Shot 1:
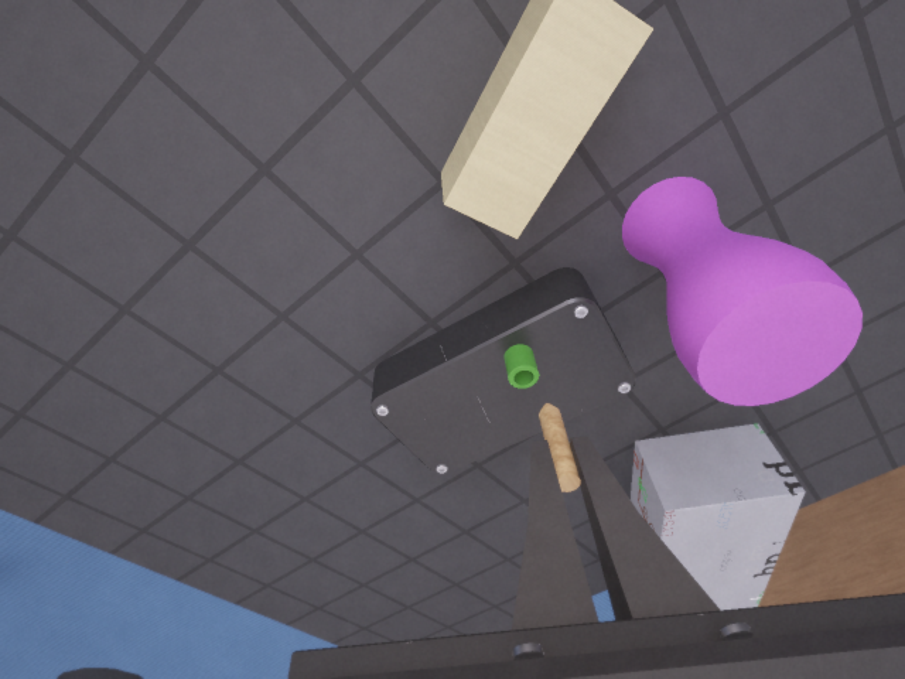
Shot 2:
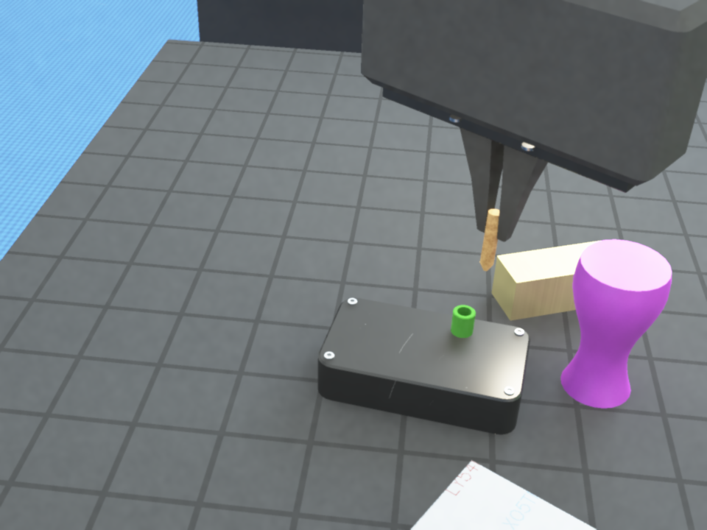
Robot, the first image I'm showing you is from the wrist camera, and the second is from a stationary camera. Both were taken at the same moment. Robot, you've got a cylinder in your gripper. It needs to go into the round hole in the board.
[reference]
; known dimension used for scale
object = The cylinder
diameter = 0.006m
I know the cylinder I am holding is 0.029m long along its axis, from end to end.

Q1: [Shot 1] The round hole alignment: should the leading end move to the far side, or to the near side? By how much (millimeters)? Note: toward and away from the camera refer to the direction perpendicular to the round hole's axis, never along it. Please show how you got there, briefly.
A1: Shot 1: leading end at (547, 406), round hole at (523, 377)
Shot 2: leading end at (485, 269), round hole at (464, 311)
Let g be the gap along the axis, d the offset away from shot 1's camera, and s the offset to the right in shot 1
s ≈ 4.8 mm
In shot 1 it looks 9.4 mm out along the axis: 0.68 g + 0.73 d - 0.01 s = 9.4
In shot 2 it looks 19.5 mm out along the axis: 0.79 g - 0.57 d - 0.21 s = 19.5
Solving: g = 21.1 mm, d = -6.7 mm
=> 6.7 mm to the far side
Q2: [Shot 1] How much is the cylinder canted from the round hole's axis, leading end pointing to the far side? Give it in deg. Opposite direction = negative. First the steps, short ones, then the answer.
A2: If it were straight, the cylinder would be seen about 46° from end-on
It's seen about 42° from end-on
Its tail end leans 46 - 42 = 4° to the near side, so its leading end points to the far side
=> 4
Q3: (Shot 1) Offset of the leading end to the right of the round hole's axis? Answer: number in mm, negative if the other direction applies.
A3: 4.8
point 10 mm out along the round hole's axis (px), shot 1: (528, 399)
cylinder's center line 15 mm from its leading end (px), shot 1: (557, 442)
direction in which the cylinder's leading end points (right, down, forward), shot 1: [-0.03, -0.54, 0.84]
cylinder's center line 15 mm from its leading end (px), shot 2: (490, 240)
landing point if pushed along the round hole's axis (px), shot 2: (480, 307)
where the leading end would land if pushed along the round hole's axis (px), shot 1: (534, 359)
